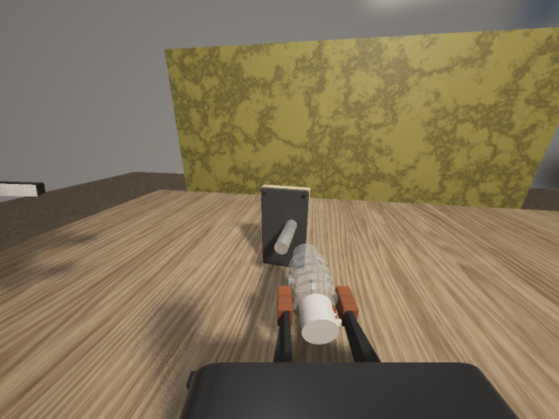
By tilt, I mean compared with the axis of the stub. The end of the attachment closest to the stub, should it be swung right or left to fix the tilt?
It should be swung right.
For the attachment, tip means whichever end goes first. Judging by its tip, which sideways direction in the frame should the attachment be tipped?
Right
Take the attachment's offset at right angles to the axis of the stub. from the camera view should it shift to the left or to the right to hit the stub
to the left
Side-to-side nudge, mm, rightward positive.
-23.1 mm
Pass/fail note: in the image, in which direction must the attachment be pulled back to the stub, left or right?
Left
